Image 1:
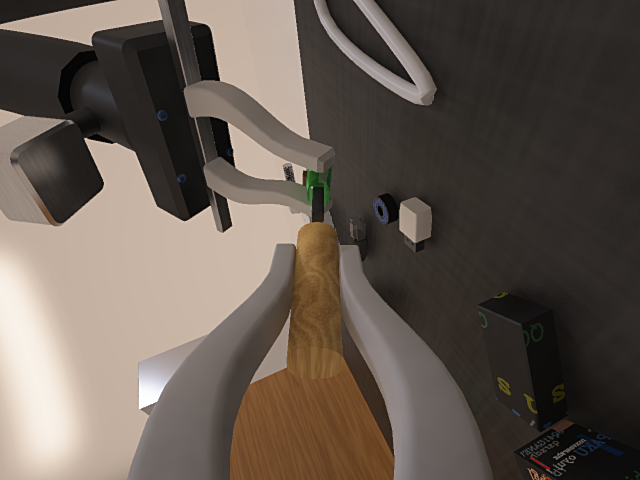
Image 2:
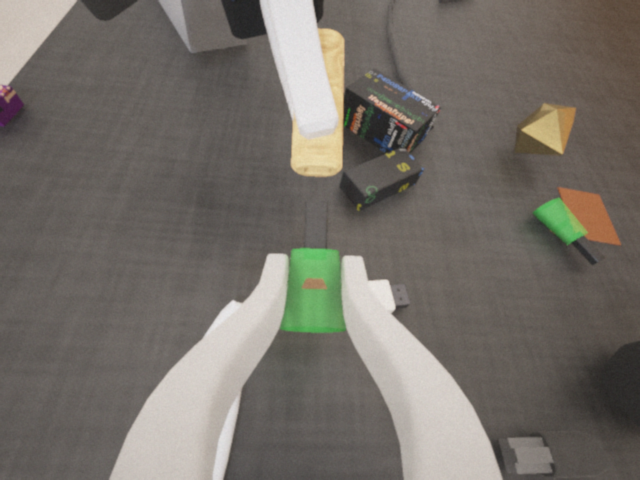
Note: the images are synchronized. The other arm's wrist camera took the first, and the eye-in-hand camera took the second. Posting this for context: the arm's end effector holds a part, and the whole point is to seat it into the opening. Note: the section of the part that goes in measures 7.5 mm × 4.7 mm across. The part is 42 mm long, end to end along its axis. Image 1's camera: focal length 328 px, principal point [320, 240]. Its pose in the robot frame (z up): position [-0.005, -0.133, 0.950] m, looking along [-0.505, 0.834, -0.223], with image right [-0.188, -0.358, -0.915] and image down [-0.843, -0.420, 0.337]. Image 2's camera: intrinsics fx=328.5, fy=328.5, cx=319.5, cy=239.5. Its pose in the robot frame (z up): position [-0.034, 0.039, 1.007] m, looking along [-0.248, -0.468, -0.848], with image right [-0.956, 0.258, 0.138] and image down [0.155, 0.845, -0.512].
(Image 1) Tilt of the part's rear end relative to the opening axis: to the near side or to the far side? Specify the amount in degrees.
0.0°

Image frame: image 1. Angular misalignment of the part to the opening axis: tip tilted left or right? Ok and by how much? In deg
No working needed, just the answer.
0.0°
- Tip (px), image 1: [317, 219]
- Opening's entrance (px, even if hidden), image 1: [317, 238]
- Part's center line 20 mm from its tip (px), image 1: [318, 189]
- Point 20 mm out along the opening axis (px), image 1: [318, 204]
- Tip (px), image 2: [316, 202]
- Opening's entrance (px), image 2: [317, 170]
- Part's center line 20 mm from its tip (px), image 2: [315, 261]
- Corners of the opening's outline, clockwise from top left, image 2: [304, 167], [330, 168], [329, 174], [305, 173]
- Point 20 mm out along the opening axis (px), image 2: [316, 228]
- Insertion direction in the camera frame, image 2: [0.03, -0.99, 0.13]
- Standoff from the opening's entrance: 10.9 mm
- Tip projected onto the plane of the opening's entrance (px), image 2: [317, 170]
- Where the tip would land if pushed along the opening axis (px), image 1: [317, 238]
